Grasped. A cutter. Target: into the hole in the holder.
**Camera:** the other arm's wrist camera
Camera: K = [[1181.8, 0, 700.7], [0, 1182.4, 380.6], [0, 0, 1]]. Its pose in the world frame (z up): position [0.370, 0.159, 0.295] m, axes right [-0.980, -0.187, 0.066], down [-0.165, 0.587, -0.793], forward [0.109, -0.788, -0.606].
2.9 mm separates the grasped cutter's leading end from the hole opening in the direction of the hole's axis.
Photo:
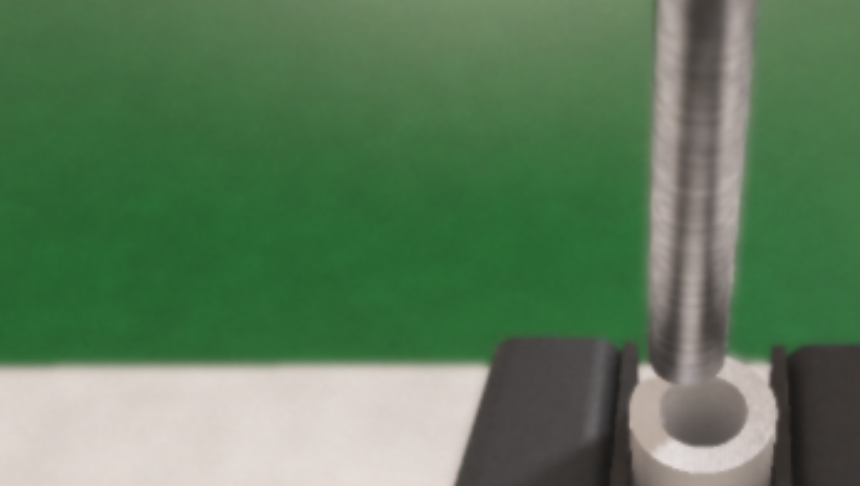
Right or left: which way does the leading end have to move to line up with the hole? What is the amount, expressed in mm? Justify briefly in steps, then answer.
Leading end at (686, 359), hole at (703, 410)
Gap along the axis ≈ 2.9 mm
Pushed straight in, it lands at (686, 387)
Its miss has a component of 17.4 px left
Scale that way ≈ 15.14 px/mm
Offset = 17.4 / 15.14 = 1.1 mm
Final answer: right, 1.1 mm
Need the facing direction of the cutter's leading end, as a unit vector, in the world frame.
[0.03, -0.25, -0.97]
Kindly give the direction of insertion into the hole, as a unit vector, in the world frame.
[0.00, -0.27, -0.96]
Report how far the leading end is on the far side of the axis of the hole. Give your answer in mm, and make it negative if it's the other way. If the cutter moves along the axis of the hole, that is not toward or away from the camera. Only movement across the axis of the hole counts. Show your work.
Leading end at (686, 359), hole at (703, 410)
Gap along the axis ≈ 2.9 mm
Pushed straight in, it lands at (686, 387)
Its miss has a component of 23.3 px away from the camera
Scale that way ≈ 12.19 px/mm
Offset = 23.3 / 12.19 = 1.9 mm
Final answer: 1.9
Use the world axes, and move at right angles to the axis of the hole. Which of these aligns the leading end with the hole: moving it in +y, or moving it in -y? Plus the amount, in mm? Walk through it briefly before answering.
Move right ≈ 1.1 mm, along [-0.98, -0.18, 0.05]
Move away from the camera ≈ -1.9 mm, along [0.19, -0.95, 0.26]
y: 1.1 × -0.18 + -1.9 × -0.95 = 1.6 mm
Final answer: +y, 1.6 mm
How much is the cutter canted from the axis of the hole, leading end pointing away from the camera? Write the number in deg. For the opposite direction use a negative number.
-1
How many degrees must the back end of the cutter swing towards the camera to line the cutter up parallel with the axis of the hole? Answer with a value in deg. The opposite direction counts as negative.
1
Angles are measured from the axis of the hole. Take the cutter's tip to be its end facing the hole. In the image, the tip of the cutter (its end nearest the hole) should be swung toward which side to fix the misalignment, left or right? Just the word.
right
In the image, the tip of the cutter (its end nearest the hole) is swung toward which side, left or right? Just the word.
left
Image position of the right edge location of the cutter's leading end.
(717, 360)
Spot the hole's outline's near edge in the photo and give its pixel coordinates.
(702, 448)
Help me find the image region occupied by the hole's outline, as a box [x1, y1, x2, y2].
[658, 375, 747, 447]
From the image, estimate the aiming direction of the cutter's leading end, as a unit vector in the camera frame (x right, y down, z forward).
[-0.05, 0.62, 0.78]
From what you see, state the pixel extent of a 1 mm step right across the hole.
15.3
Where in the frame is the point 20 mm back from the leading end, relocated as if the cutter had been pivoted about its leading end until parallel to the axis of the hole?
(687, 117)
